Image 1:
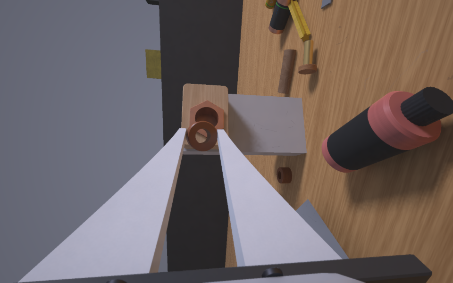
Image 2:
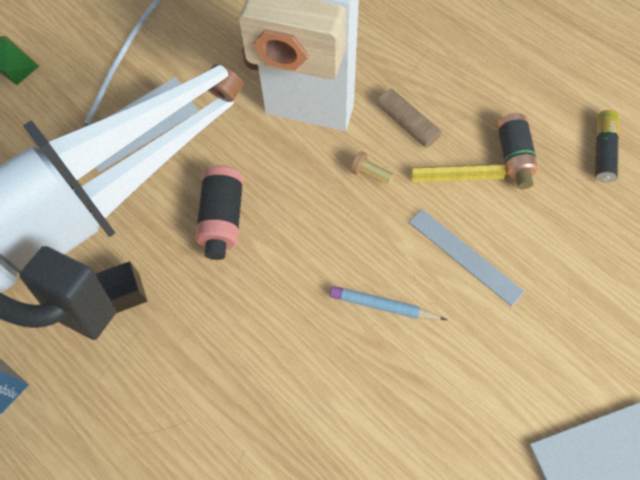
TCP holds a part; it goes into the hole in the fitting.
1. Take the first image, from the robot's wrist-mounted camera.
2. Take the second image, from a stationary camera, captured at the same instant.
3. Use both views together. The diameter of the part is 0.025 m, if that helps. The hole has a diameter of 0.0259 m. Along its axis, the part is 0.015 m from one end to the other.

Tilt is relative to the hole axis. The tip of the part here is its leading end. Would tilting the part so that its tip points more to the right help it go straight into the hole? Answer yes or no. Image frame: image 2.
no

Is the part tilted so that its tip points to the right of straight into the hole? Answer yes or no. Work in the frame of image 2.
yes

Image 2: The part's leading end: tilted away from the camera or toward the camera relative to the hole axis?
Toward
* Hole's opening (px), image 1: (206, 118)
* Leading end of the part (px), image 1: (200, 135)
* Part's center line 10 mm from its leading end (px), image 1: (202, 136)
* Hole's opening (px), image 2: (280, 52)
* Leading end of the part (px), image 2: (228, 75)
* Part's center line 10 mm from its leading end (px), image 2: (220, 86)
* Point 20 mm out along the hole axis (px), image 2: (272, 73)
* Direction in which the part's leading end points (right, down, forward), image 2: [0.48, -0.86, 0.17]
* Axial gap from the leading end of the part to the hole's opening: 34 mm
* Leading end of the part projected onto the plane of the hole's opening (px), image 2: (242, 38)
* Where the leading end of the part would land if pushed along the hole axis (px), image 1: (200, 142)

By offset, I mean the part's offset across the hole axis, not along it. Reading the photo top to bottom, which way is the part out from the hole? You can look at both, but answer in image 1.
Toward the bottom

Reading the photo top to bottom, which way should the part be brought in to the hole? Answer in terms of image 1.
Toward the top

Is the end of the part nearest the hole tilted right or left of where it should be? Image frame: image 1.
left

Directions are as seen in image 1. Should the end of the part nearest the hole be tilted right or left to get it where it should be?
right
